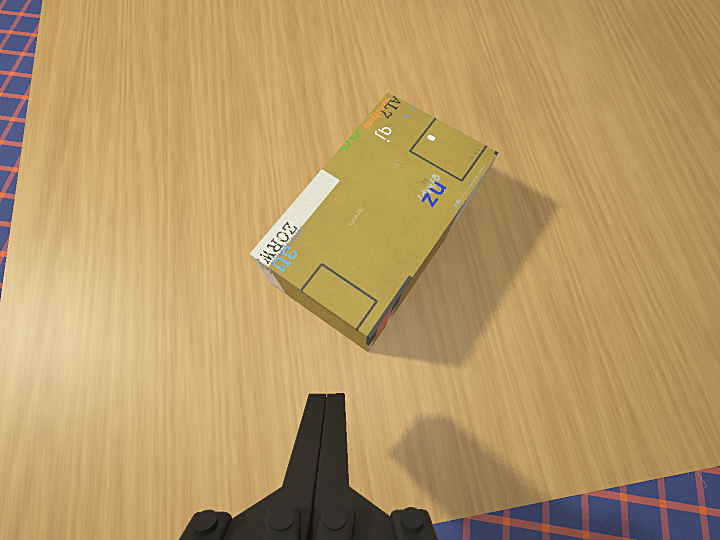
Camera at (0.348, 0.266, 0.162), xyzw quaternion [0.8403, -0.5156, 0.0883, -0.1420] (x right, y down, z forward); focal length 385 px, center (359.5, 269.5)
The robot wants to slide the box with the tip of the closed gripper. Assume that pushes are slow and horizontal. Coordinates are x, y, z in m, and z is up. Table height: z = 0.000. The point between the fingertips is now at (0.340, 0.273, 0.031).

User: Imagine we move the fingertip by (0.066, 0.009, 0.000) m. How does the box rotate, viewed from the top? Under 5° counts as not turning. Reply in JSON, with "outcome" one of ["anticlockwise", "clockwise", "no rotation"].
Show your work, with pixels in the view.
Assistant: The push goes from (327, 419) to (391, 238).
In the view, it goes mostly up.
The center of mass is at (377, 222). Projected to the push's height, it's at (379, 206).
The push's line passes right of the center of mass.
Pushing up, right of the center of mass, turns it counterclockwise.
Answer: {"outcome": "anticlockwise"}

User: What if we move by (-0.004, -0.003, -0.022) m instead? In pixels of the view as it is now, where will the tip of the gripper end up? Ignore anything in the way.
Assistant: (335, 431)

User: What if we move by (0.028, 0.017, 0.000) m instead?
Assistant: (322, 317)
